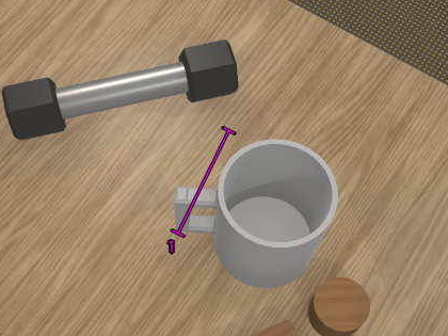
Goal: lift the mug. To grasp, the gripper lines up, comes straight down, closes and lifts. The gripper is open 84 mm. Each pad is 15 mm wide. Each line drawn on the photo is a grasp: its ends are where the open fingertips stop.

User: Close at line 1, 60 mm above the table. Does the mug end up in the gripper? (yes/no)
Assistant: yes
